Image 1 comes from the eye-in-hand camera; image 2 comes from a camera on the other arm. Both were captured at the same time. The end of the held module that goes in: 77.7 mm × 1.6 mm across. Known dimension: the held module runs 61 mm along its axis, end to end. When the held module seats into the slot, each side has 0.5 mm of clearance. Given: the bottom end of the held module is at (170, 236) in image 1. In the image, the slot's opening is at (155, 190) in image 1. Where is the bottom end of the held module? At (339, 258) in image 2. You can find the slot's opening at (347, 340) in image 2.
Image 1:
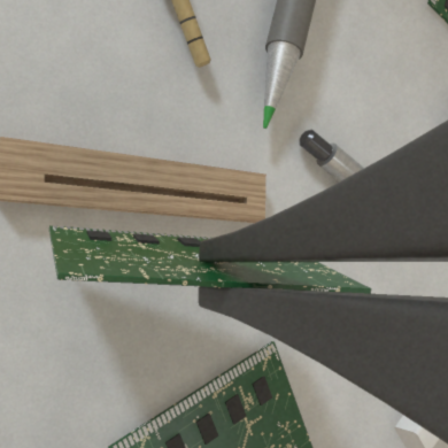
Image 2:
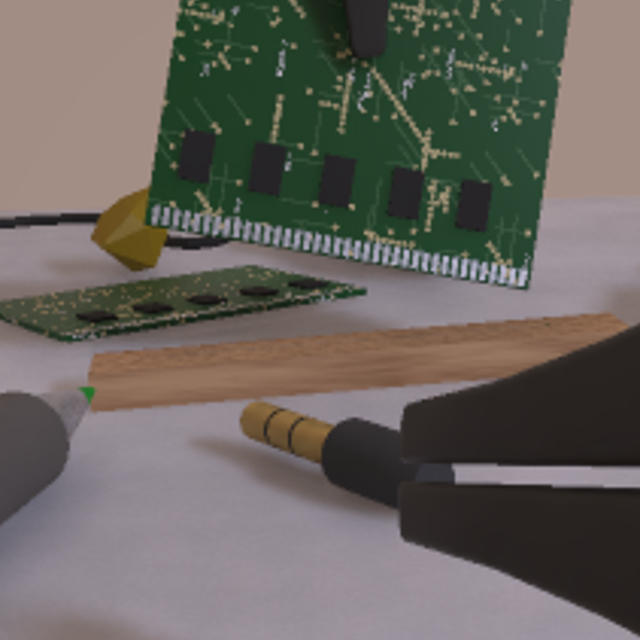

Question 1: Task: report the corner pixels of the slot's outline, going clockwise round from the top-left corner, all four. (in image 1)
(46, 174), (245, 196), (245, 203), (46, 182)

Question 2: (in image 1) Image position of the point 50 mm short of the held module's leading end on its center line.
(214, 273)

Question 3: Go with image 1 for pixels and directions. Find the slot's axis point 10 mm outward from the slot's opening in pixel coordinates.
(168, 187)

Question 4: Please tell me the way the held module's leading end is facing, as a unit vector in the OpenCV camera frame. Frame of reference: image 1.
[-0.29, -0.20, 0.94]

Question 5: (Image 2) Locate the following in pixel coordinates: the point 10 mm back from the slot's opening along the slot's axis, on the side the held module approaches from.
(344, 289)

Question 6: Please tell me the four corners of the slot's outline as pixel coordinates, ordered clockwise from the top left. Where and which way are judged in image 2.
(143, 355), (544, 323), (547, 326), (143, 358)

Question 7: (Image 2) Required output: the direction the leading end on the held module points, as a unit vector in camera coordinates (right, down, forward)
[-0.15, 0.99, -0.05]

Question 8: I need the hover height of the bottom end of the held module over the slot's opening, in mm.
13.5 mm

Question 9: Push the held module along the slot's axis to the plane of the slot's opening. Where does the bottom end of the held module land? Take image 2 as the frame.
(343, 325)

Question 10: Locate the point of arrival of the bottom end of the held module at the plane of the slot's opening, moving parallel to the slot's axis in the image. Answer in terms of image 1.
(152, 238)

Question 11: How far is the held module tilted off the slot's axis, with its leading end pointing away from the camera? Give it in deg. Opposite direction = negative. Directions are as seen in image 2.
-15.2

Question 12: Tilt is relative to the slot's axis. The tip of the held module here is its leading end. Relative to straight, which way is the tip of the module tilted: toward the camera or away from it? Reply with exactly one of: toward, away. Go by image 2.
toward

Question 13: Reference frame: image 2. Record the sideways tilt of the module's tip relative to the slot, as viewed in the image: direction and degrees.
Left, 12.7°

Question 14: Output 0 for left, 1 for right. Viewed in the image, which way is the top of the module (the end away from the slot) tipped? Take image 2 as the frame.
1

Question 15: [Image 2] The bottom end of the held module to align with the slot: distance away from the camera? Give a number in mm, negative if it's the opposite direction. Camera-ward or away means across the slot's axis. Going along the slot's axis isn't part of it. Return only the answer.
-16.9

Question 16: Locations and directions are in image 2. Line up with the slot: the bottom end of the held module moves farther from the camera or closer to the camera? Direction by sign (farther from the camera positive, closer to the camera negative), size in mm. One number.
-16.9

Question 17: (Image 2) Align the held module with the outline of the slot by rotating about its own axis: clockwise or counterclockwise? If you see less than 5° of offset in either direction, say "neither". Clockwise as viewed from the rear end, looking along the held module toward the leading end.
neither
